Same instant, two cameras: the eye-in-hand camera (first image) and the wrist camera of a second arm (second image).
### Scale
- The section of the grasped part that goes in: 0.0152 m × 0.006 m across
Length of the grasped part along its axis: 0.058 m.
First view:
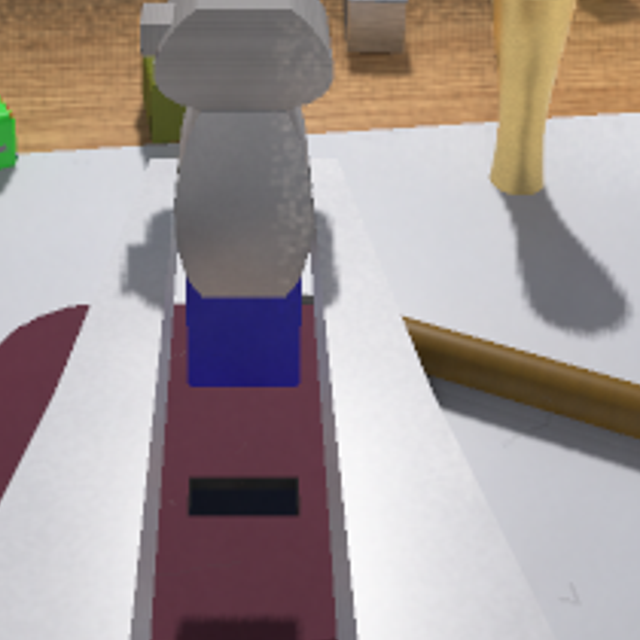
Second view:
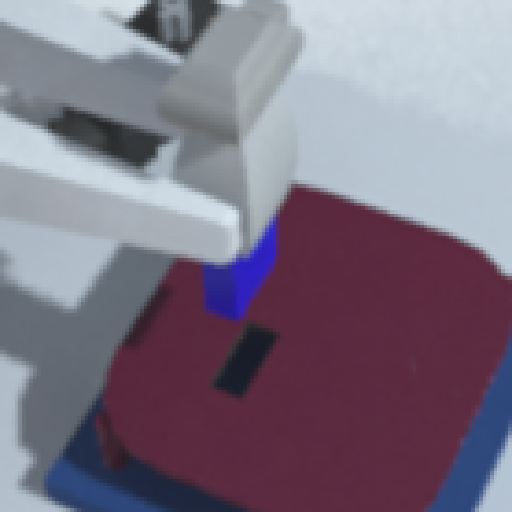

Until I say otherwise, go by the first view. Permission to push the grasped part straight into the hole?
Yes. It's lined up and straight, so slide it straight in.
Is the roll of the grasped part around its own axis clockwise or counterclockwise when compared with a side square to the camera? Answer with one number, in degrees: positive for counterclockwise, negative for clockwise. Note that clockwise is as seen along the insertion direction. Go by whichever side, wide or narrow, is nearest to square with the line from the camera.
0
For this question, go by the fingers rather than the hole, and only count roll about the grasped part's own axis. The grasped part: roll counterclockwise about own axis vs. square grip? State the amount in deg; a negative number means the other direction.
0
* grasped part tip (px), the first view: [243, 372]
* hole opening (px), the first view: [243, 496]
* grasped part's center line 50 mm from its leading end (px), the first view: [243, 53]
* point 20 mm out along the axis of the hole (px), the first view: [243, 388]
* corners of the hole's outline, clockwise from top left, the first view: [191, 479], [296, 479], [298, 515], [189, 515]
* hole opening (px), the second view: [245, 359]
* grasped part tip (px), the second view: [241, 284]
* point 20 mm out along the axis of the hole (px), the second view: [241, 294]
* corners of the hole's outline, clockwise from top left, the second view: [248, 321], [279, 333], [241, 398], [210, 385]
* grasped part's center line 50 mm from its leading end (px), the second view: [231, 78]
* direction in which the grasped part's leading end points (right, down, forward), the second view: [0.06, 0.63, 0.78]
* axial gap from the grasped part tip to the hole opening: 23 mm
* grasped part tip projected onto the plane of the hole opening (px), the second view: [245, 359]
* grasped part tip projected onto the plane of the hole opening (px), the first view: [243, 496]
